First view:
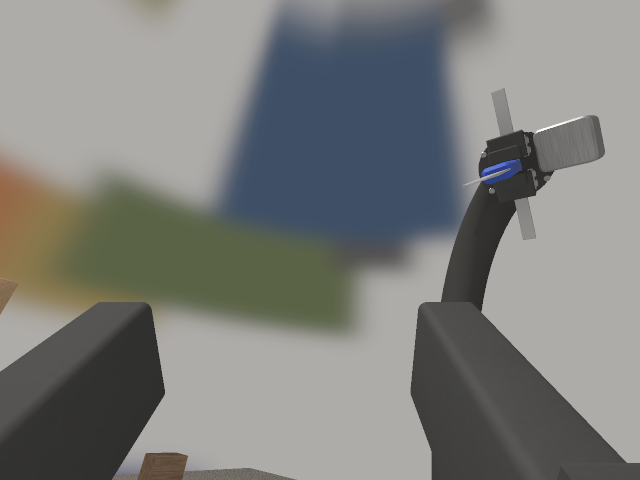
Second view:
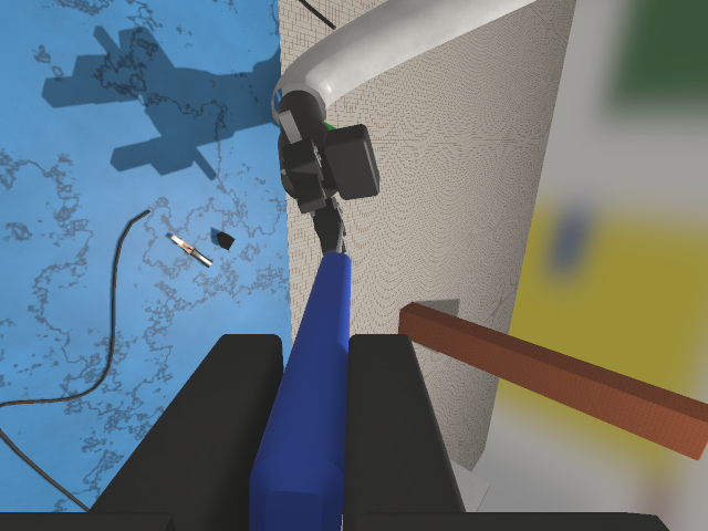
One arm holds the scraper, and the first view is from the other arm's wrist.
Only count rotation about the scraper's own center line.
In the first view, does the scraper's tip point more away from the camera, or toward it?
toward

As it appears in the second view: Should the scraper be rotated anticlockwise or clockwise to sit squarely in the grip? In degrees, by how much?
anticlockwise, 5°
